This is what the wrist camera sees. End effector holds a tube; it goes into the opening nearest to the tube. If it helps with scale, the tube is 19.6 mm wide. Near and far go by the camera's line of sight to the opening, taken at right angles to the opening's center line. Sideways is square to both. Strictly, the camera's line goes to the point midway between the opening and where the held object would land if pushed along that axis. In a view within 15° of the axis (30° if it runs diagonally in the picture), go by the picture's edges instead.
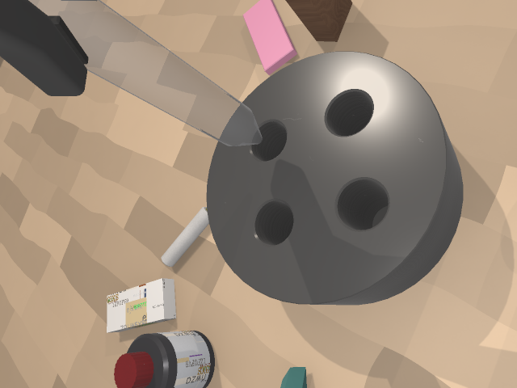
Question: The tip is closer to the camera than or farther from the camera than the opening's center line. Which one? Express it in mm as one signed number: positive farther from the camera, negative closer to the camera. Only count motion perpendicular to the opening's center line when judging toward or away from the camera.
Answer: -6.3
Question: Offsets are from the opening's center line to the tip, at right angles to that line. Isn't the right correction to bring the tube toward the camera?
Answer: No
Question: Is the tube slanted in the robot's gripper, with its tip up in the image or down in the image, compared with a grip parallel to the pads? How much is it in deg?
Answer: 0°
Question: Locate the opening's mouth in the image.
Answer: [267, 140]
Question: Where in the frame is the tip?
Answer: [258, 139]
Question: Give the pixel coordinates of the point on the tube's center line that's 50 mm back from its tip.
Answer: [184, 93]
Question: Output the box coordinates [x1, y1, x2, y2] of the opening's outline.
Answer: [250, 120, 286, 160]
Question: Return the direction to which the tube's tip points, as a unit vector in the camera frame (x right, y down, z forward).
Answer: [0.56, 0.23, 0.80]
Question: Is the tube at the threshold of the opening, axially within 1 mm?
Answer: no
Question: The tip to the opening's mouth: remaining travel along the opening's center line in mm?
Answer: 14.1 mm
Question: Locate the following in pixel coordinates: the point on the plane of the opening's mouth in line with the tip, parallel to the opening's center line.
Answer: [273, 149]
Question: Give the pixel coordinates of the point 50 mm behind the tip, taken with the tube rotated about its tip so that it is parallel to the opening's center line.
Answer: [184, 92]
